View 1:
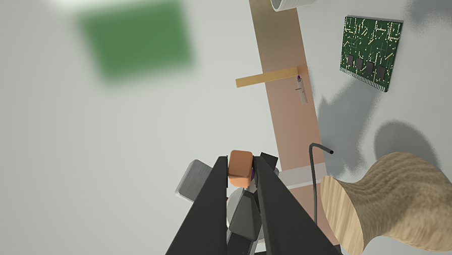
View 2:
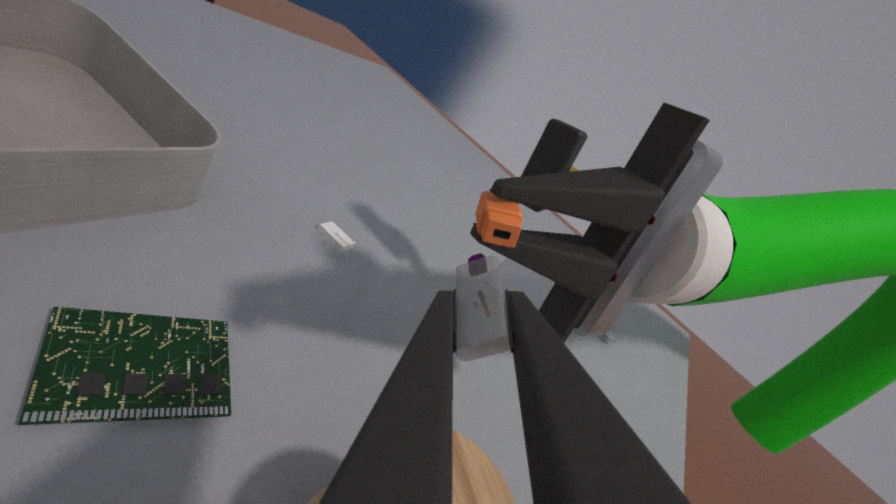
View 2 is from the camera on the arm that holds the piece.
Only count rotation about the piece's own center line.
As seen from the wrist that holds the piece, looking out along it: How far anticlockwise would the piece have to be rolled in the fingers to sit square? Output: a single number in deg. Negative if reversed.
-20.2
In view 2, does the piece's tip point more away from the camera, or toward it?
away
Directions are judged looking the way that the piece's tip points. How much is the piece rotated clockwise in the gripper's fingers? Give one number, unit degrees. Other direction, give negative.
-20.2
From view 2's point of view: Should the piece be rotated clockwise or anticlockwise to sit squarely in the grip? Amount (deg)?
clockwise, 20.2°
